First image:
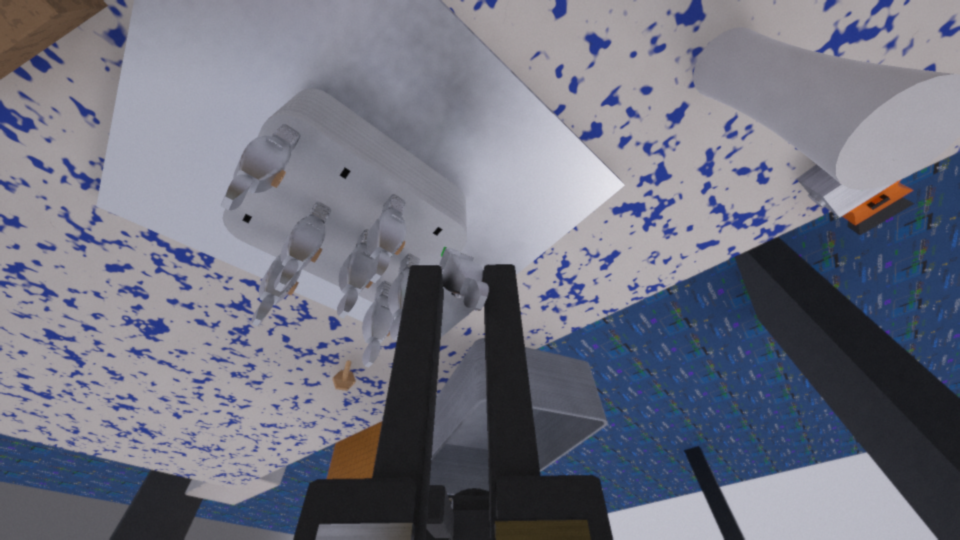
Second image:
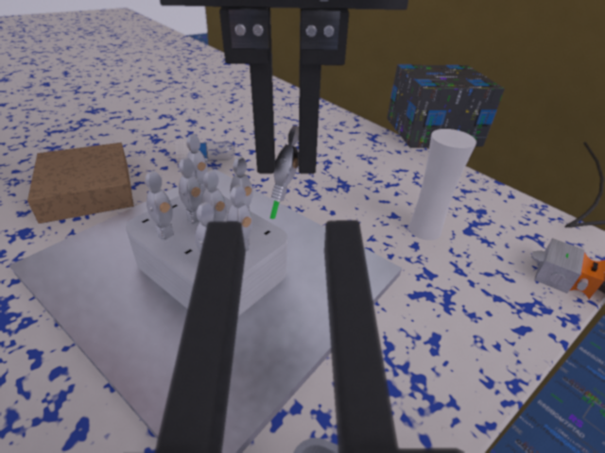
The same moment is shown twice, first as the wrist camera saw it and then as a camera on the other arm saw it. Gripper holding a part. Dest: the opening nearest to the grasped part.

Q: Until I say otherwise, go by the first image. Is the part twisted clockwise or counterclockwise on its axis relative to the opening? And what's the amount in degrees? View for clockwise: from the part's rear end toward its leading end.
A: Unclear from this view: somewhere between 1 deg counterclockwise and 32 deg counterclockwise. A closer look or another angle would help.
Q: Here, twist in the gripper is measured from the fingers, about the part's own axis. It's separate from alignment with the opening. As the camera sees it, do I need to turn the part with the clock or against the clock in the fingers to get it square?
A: against
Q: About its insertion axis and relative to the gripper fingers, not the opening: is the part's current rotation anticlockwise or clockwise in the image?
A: clockwise
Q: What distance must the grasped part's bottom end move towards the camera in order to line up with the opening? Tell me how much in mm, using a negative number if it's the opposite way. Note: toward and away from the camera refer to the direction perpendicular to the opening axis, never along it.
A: 1.1
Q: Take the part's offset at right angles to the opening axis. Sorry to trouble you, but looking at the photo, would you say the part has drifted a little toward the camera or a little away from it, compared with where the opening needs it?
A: away
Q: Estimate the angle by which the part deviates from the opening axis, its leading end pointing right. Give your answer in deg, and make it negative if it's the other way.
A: -10
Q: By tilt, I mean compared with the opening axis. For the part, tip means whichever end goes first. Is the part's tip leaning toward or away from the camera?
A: It's leaning away from the camera.
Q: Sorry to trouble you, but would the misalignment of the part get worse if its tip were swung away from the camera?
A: Yes
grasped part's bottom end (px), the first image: (444,251)
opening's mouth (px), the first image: (437,231)
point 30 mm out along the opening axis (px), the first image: (434,275)
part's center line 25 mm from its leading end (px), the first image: (456,267)
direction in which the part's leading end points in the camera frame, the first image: [-0.27, -0.29, 0.92]
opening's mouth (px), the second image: (267,232)
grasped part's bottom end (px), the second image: (272,218)
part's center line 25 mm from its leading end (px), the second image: (282,181)
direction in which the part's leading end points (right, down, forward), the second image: [-0.26, 0.94, 0.23]
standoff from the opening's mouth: 13.1 mm
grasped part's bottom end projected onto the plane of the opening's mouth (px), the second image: (272,234)
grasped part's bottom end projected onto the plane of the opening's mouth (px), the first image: (445,233)
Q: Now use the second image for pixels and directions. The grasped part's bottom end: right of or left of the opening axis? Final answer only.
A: right
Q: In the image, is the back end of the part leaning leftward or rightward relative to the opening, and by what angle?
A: Rightward, 14°
